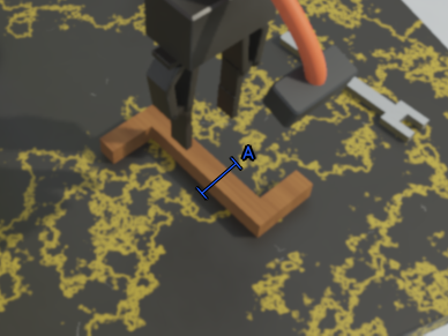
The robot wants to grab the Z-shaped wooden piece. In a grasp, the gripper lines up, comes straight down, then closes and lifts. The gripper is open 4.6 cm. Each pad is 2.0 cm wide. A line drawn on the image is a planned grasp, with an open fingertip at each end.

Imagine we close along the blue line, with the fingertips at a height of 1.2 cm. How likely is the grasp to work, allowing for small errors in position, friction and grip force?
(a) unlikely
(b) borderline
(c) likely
c
